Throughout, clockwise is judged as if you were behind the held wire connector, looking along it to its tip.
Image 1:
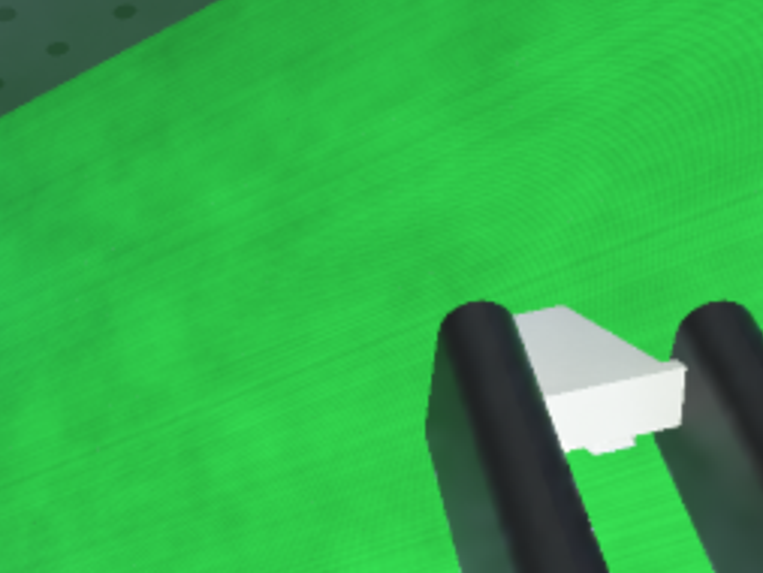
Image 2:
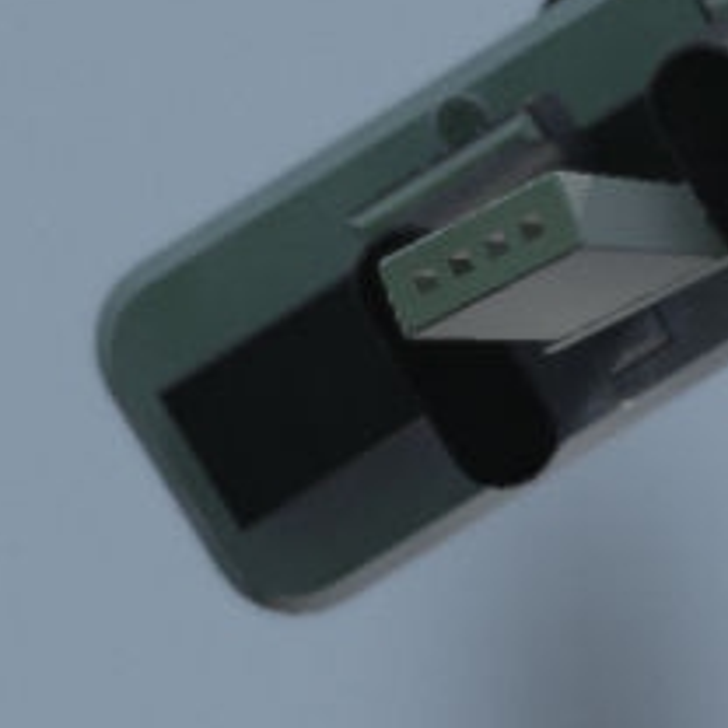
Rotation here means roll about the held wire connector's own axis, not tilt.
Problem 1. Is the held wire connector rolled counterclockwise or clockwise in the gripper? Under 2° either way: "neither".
counterclockwise
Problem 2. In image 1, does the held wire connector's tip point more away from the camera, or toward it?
away
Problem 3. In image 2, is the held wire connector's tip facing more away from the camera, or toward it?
toward
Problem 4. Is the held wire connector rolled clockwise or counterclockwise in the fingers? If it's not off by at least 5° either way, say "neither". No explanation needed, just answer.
counterclockwise
